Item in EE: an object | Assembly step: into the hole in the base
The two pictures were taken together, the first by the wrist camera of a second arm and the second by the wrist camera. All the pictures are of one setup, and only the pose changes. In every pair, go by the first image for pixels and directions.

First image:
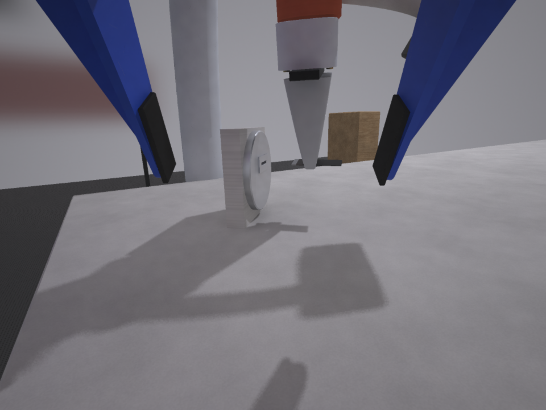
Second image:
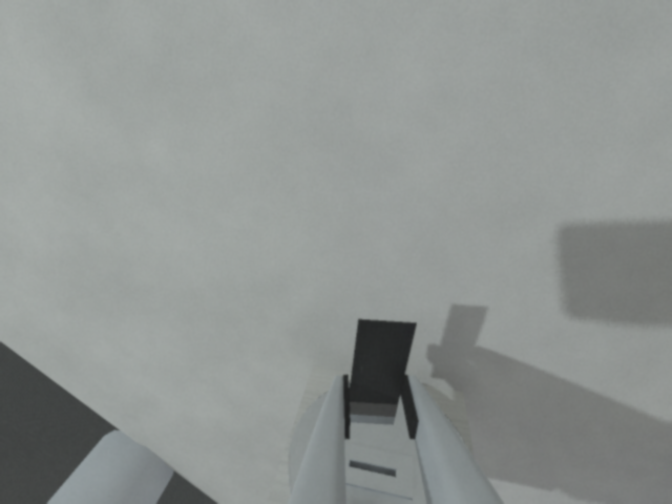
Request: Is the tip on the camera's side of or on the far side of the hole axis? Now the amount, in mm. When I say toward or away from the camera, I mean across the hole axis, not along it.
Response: far side, 3.1 mm
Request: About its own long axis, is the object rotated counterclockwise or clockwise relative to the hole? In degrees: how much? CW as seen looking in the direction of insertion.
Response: counterclockwise, 10°
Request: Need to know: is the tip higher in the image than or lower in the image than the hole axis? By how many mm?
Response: higher, 1.0 mm
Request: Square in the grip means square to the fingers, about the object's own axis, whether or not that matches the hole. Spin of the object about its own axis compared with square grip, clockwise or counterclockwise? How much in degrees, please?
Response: clockwise, 1°
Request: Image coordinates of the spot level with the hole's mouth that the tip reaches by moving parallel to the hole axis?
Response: [264, 161]
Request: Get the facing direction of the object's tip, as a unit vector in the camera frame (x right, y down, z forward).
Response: [-0.97, -0.06, 0.25]

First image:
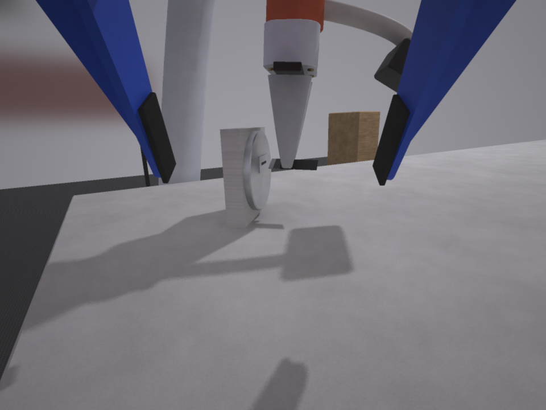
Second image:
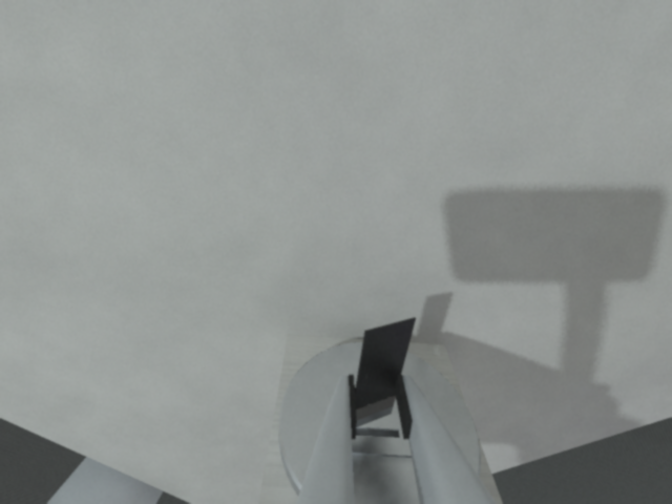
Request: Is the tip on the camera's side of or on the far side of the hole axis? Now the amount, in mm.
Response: far side, 2.2 mm
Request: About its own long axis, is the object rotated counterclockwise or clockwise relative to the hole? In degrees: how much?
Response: counterclockwise, 24°
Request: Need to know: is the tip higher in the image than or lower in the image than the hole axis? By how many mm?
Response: lower, 0.4 mm
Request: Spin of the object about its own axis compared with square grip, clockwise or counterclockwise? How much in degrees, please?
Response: counterclockwise, 24°
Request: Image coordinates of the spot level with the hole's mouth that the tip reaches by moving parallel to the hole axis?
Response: [264, 163]
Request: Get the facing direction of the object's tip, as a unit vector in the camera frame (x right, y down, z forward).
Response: [-0.98, -0.06, 0.20]

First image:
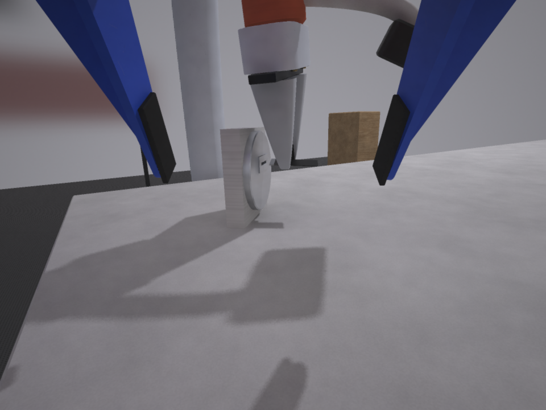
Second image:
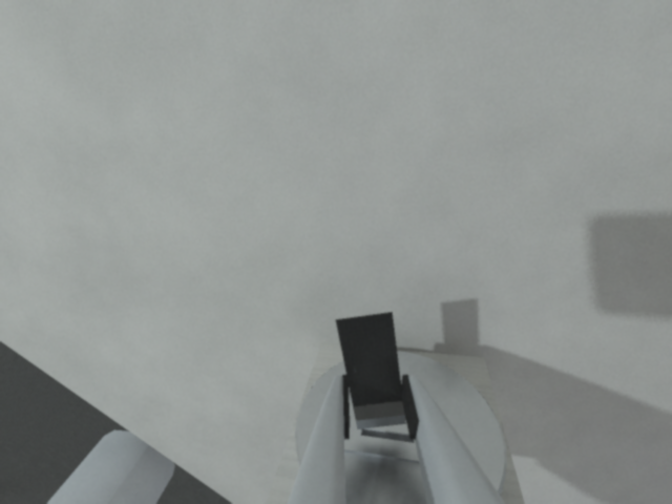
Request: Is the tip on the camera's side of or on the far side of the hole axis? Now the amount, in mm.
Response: far side, 1.7 mm
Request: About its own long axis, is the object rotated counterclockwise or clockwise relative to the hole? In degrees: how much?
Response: counterclockwise, 11°
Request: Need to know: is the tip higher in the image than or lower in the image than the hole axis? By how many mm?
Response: higher, 1.1 mm
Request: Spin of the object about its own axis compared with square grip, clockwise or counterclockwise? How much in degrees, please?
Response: 0°
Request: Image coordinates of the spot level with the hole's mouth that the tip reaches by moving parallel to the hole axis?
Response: [264, 161]
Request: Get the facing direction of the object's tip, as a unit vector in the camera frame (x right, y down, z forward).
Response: [-0.99, -0.04, 0.10]
